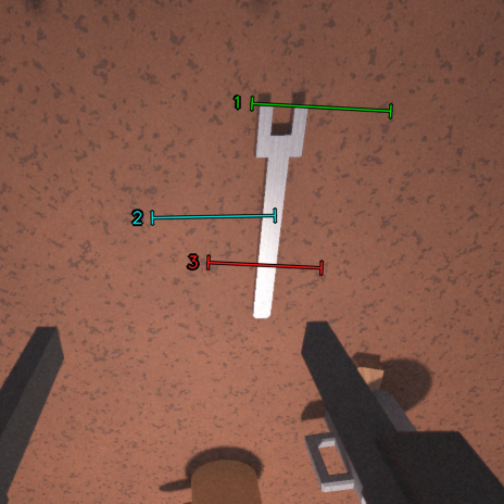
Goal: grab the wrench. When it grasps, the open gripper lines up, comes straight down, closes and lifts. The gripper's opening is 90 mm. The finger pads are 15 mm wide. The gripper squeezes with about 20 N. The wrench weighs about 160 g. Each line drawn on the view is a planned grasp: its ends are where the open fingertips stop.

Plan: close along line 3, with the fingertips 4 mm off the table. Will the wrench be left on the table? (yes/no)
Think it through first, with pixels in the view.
Open fingertips: [208, 262] and [321, 268]
Way in: clear.
The fingers overlap it by 4 mm from their tips.
Width at the pads: 14 mm
Once gripped, the pads press on it head-on.
Weight: about 160 g
Center of mass: [270, 216], 41 mm horizontally from the middle of where it's gripped
The pads can hold that.
Answer: no
